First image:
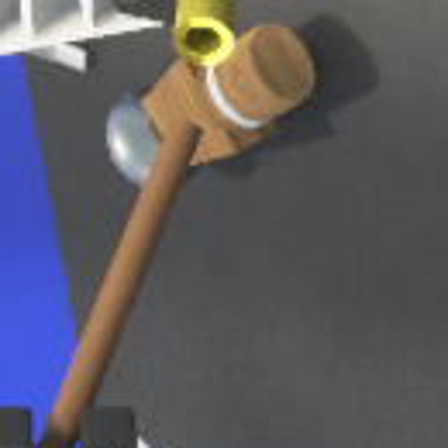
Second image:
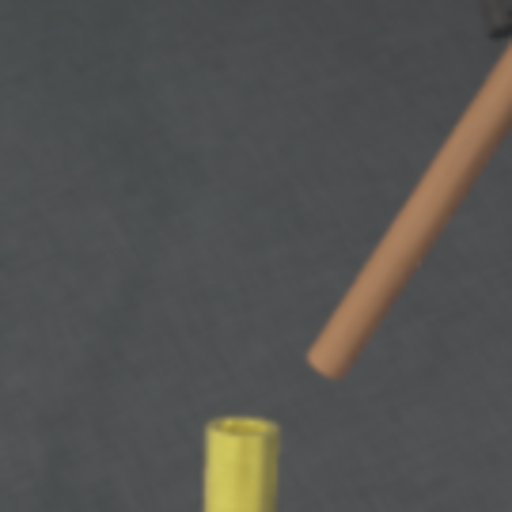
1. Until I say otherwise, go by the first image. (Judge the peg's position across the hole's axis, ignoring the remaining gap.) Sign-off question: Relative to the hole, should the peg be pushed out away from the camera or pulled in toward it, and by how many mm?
In toward the camera, 8.9 mm

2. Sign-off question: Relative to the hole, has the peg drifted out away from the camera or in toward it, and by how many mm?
Out away from the camera, 8.9 mm

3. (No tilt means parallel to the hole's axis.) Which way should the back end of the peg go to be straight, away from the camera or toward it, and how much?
Toward the camera, 28 degrees.

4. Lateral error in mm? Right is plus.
-1.0 mm

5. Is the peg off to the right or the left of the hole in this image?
The left

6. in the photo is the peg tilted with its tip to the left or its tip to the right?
right

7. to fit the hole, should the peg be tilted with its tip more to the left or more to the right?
left
